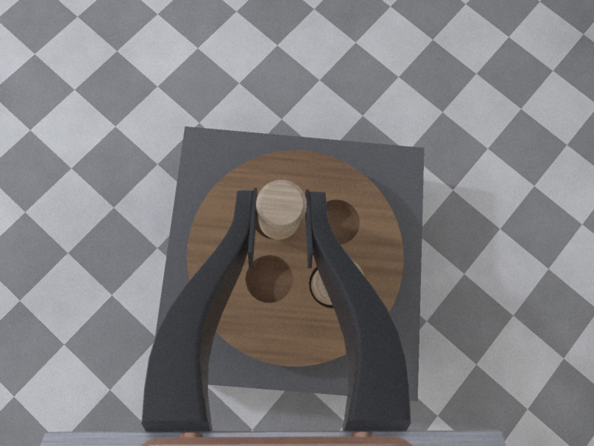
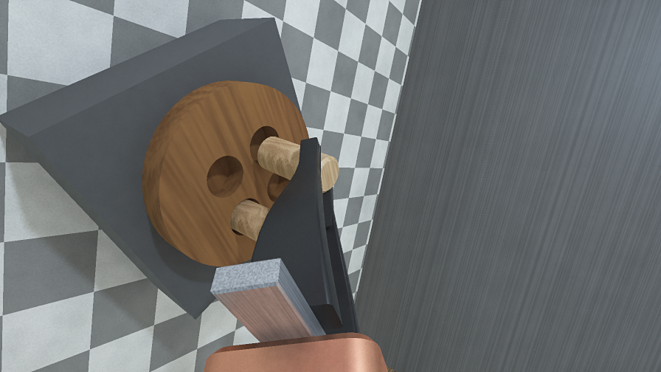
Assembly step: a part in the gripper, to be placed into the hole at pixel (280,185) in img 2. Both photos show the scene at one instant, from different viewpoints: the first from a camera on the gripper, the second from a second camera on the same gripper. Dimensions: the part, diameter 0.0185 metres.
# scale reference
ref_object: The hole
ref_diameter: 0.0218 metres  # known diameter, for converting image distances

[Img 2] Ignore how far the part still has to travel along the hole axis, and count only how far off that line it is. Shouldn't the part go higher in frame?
No

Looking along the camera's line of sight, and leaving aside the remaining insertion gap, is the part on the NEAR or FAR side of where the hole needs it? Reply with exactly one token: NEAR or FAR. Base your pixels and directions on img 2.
NEAR

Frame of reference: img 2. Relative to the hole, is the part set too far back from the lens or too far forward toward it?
Too far forward toward the lens, 22.1 mm.

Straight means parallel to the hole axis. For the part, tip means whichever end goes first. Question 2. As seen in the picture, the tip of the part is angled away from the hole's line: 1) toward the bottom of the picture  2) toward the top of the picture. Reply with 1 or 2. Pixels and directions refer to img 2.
2
